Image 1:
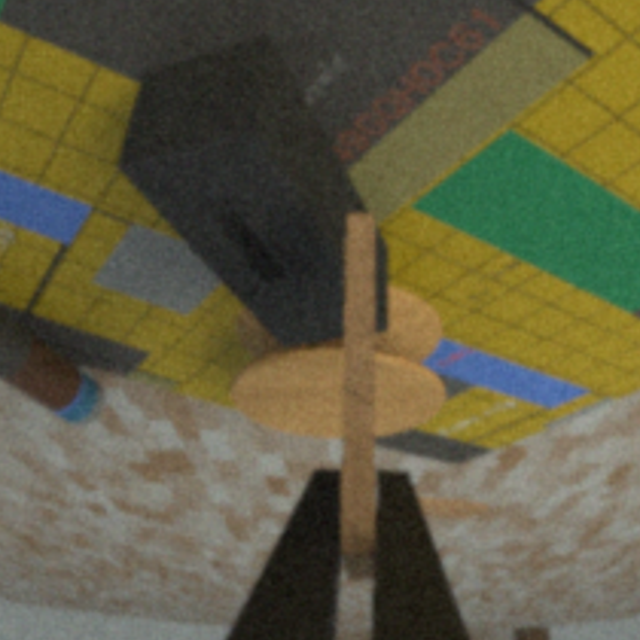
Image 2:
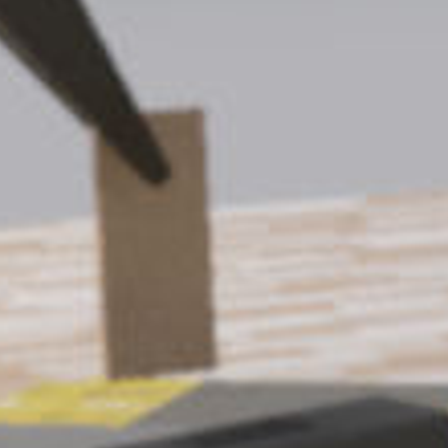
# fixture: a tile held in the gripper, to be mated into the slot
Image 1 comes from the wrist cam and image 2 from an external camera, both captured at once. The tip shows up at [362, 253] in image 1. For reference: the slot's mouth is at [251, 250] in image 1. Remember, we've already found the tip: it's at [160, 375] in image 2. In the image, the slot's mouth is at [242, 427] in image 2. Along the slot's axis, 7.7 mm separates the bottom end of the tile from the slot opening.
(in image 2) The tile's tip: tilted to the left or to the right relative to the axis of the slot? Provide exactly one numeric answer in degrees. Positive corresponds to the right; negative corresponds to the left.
0
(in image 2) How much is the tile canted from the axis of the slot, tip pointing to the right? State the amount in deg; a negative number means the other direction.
0
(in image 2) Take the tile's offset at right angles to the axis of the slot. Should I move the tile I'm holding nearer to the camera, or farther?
I should move it nearer.
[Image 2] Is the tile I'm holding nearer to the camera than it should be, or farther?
It's farther than it should be.
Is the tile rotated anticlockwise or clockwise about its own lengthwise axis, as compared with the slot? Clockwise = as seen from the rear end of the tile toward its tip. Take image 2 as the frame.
clockwise
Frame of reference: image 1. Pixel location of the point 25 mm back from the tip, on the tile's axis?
[360, 389]
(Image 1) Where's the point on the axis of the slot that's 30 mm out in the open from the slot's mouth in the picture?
[236, 397]
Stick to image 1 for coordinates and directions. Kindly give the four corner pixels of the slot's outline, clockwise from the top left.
[209, 217], [235, 211], [288, 279], [265, 283]
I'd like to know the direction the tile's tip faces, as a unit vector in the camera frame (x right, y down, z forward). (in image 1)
[0.00, -0.83, 0.55]
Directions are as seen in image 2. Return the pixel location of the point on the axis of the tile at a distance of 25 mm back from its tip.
[154, 250]
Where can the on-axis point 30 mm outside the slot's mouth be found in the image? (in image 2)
[234, 273]
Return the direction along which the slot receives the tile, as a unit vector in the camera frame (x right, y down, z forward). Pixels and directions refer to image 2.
[0.05, 1.00, 0.04]
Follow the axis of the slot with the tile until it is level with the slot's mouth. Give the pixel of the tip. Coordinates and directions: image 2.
[162, 413]
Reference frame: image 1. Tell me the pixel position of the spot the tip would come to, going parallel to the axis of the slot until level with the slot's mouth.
[362, 217]
